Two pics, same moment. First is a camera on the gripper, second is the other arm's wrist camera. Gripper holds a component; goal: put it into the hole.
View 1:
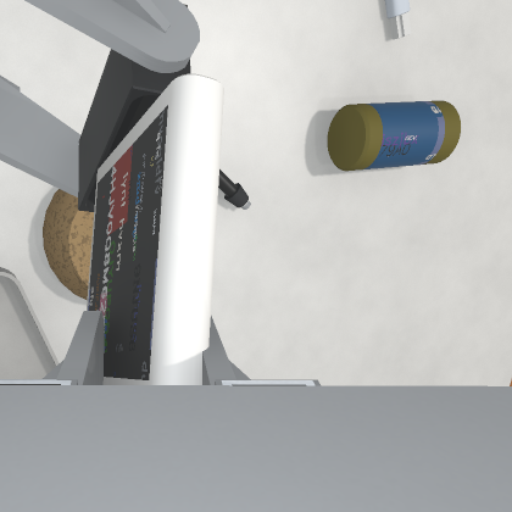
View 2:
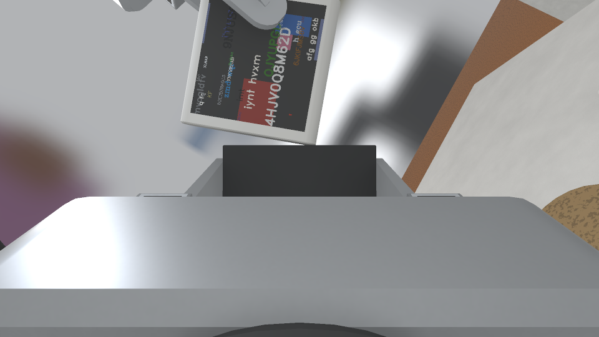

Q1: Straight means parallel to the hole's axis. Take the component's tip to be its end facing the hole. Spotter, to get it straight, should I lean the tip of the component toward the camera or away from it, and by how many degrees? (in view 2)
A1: Toward the camera, 3°
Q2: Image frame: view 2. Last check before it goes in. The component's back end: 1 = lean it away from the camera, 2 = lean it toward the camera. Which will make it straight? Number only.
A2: 1
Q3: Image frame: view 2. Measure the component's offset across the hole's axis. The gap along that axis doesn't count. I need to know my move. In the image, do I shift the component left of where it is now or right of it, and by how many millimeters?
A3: Right of it, 24 mm
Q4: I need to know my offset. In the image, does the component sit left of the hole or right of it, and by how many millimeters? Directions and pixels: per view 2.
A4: Left of it, 24 mm
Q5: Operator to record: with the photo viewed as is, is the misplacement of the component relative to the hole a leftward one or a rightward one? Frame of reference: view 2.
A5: Leftward
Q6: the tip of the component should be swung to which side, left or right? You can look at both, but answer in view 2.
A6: right
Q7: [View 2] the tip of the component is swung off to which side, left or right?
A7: left
